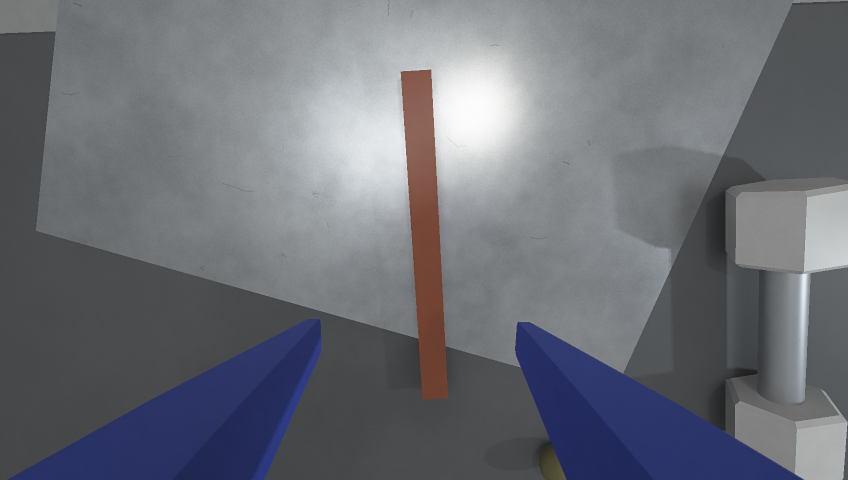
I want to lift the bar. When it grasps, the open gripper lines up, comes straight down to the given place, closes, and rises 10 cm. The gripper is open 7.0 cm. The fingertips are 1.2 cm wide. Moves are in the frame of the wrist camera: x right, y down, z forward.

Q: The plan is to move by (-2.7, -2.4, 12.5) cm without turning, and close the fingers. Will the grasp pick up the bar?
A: No.

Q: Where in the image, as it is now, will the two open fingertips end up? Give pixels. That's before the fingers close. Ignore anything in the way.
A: (333, 253) and (433, 254)

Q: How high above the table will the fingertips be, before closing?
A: 0.7 cm
